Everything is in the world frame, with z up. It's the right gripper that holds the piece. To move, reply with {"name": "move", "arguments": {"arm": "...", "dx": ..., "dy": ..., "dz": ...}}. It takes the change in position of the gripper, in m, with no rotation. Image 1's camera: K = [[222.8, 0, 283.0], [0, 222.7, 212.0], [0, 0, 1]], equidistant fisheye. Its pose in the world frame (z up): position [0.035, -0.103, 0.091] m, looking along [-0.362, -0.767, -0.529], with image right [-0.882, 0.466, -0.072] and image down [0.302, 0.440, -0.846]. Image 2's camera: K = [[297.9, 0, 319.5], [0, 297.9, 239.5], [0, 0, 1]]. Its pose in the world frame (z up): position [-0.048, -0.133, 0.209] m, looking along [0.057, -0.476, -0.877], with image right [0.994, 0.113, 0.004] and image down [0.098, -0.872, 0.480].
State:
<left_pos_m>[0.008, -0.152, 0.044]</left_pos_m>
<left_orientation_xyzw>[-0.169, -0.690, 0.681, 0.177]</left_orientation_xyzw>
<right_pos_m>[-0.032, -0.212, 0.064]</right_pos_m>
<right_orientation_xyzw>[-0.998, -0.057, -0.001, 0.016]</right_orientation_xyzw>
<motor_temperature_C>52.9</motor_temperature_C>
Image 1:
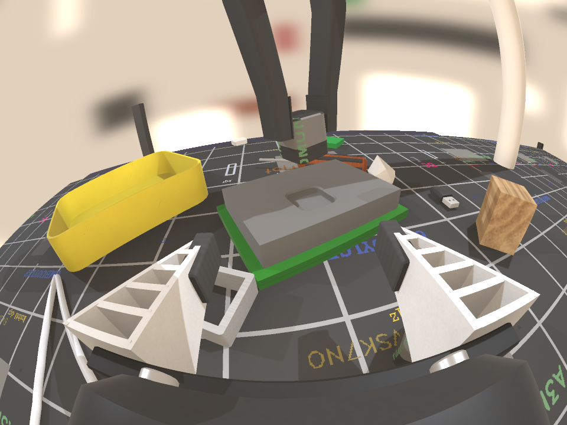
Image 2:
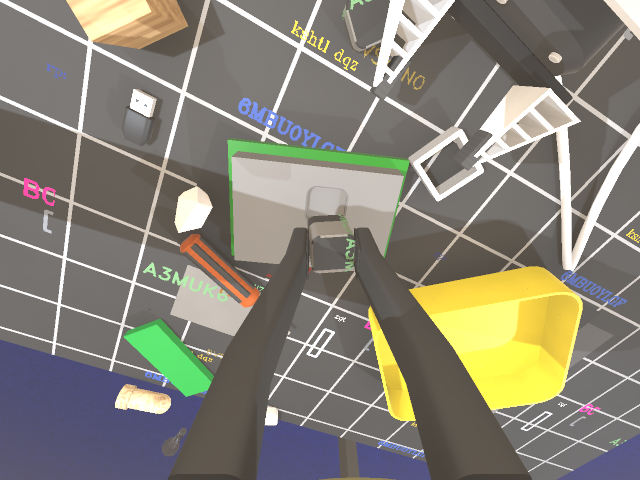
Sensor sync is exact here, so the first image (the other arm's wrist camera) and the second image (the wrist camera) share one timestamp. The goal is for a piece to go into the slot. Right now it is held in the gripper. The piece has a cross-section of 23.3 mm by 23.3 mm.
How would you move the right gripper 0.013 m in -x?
{"name": "move", "arguments": {"arm": "right", "dx": -0.013, "dy": 0.000, "dz": 0.000}}
